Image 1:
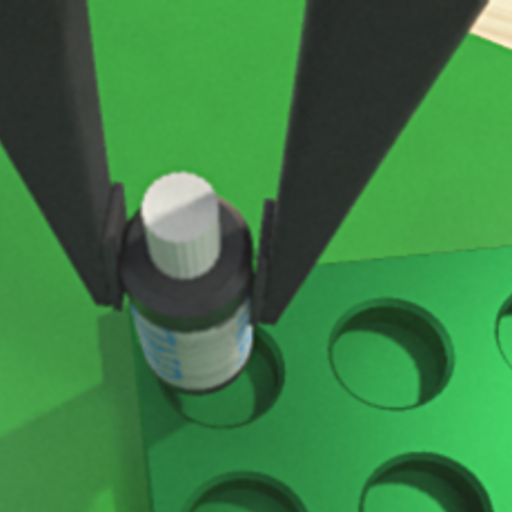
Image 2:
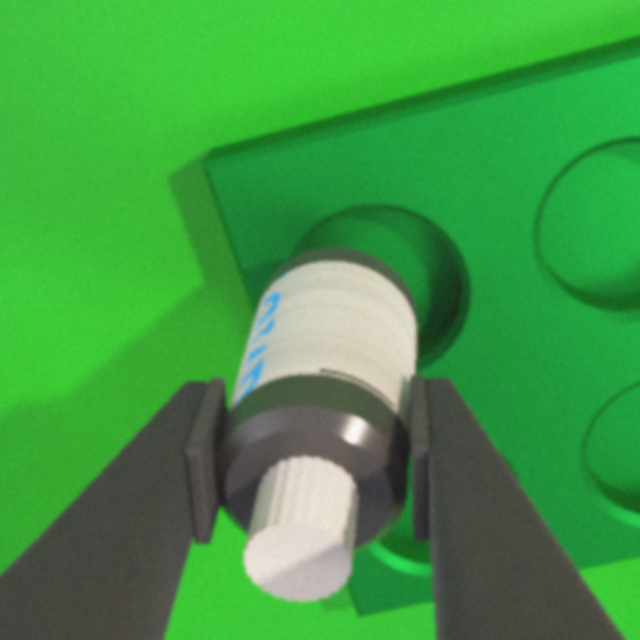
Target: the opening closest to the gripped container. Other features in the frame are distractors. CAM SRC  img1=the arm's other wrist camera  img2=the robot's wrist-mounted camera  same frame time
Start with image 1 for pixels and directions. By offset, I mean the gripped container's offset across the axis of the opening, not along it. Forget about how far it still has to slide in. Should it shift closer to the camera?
Yes
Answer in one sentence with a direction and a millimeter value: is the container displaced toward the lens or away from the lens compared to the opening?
It is displaced 1 mm away from the lens.
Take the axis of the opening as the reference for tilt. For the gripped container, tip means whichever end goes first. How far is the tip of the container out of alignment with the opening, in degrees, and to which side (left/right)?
3 degrees, right
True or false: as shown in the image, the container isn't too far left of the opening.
False
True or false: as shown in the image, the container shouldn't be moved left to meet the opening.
True
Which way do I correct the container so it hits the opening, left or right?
right
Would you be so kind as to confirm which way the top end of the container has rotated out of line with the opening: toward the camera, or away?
Toward
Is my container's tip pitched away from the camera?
Yes.
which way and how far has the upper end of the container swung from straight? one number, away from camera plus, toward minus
-8°
